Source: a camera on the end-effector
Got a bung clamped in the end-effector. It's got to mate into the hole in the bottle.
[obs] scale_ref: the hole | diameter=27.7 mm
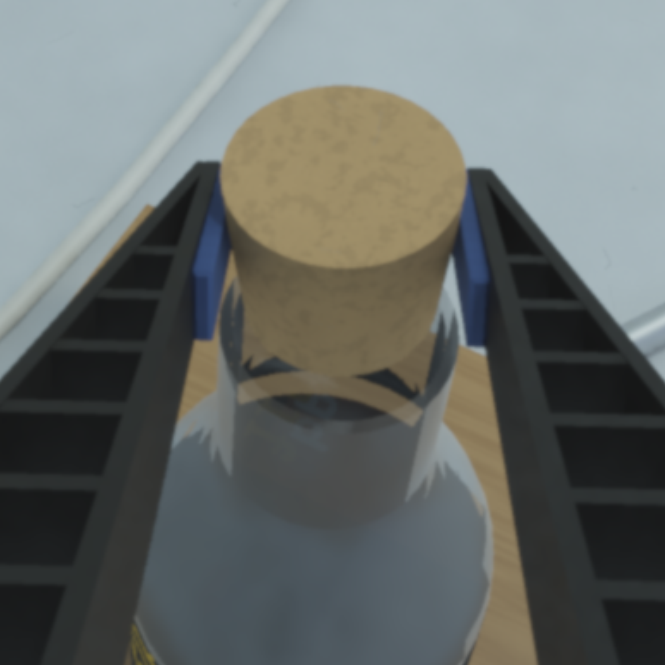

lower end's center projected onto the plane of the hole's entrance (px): (337,318)
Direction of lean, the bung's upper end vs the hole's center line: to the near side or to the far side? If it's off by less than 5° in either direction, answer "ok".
ok
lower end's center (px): (340,293)
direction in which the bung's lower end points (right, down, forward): [-0.01, 0.74, 0.67]
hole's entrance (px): (339,326)
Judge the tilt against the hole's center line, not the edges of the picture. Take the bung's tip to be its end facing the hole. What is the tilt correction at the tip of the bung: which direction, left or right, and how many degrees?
Left, 4°
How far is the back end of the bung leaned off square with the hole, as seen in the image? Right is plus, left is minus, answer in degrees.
-4°
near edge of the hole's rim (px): (327,419)
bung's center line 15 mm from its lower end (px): (342,216)
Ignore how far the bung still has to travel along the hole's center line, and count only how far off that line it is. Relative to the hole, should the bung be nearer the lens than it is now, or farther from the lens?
Nearer
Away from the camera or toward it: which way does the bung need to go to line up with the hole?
toward
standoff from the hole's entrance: 5 mm
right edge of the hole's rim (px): (445,340)
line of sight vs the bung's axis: 37°
